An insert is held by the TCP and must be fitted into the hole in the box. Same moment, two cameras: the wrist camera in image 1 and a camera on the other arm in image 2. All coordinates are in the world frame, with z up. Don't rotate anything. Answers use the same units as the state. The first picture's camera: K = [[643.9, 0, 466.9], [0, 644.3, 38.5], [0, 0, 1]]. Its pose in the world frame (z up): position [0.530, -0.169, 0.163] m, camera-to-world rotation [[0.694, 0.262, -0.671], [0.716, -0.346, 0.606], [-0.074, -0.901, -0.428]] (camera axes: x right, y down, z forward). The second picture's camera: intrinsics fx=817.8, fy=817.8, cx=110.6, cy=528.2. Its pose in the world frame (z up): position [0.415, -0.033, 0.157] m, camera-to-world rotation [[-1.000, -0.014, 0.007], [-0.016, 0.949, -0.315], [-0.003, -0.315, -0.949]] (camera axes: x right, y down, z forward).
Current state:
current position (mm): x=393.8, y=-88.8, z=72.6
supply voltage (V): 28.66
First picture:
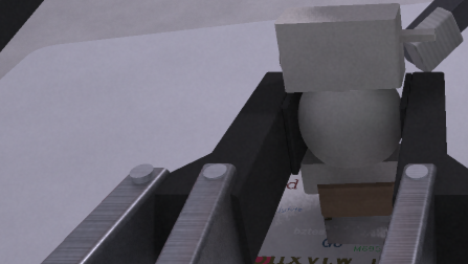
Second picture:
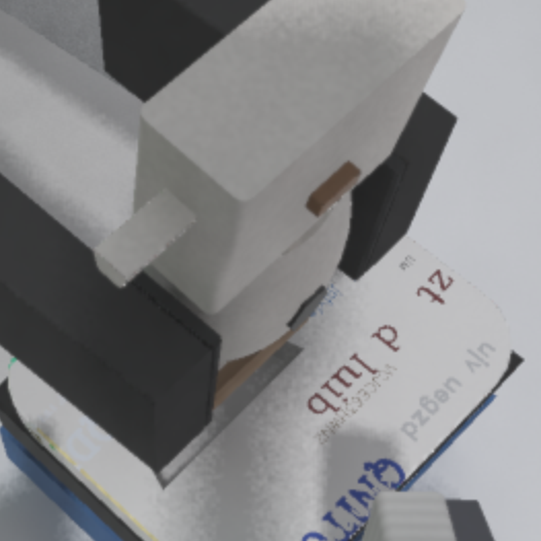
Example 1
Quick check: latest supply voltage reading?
28.66 V
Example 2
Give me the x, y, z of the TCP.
x=393.8, y=-88.8, z=72.6
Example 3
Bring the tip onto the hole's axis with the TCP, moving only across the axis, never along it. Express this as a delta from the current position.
x=2.1, y=1.7, z=-0.3
